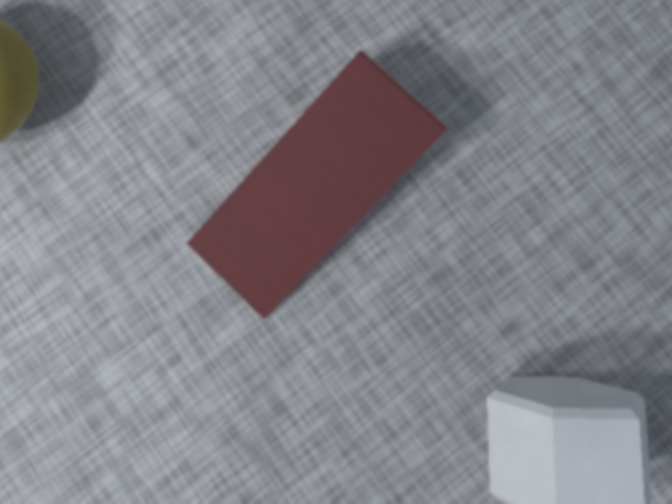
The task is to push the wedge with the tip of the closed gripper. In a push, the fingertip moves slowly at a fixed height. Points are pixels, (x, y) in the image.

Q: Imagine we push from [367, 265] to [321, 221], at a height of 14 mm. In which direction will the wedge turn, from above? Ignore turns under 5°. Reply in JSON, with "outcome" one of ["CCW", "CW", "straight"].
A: {"outcome": "CW"}
